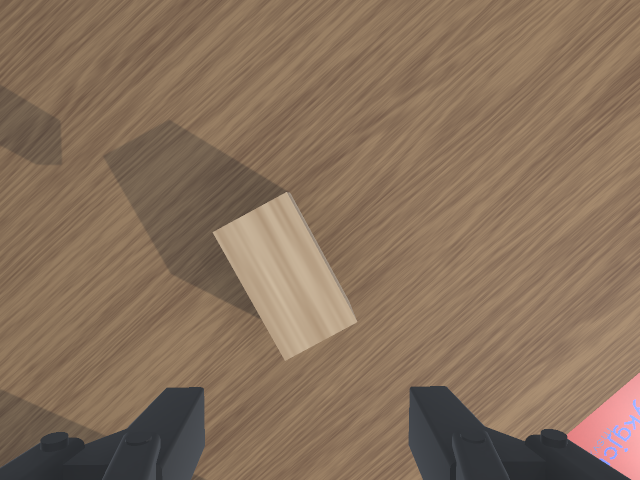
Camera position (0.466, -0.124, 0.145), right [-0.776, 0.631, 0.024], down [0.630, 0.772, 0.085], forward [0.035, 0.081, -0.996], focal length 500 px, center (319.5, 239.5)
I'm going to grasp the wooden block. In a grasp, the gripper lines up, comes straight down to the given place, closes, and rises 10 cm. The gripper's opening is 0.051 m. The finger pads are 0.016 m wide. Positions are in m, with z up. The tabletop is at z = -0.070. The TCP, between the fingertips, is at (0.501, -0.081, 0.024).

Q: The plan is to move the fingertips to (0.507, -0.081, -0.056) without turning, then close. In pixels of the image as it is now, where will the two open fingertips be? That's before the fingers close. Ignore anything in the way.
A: (235, 341) and (360, 341)

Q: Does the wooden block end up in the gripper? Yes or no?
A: No

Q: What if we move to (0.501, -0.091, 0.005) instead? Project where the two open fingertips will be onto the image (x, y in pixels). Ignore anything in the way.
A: (195, 362) and (374, 361)

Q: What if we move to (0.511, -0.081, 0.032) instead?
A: (162, 460) and (380, 458)

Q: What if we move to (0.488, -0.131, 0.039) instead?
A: (81, 235) and (324, 236)

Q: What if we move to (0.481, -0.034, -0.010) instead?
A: (370, 442) and (526, 441)

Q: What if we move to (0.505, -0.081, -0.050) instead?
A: (235, 342) and (363, 341)

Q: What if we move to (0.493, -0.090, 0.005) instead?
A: (220, 350) and (398, 349)

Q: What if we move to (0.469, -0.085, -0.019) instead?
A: (299, 293) and (452, 293)
